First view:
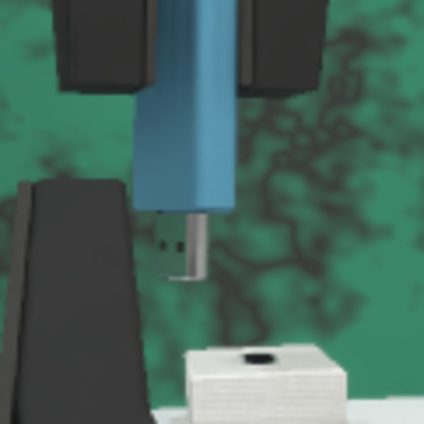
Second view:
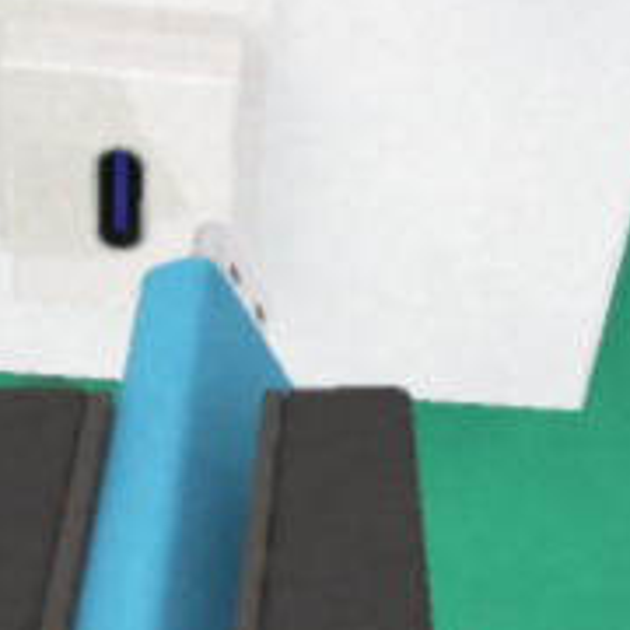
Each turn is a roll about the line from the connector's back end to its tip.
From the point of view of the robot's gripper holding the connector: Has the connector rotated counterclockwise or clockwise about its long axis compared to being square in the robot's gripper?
Counterclockwise
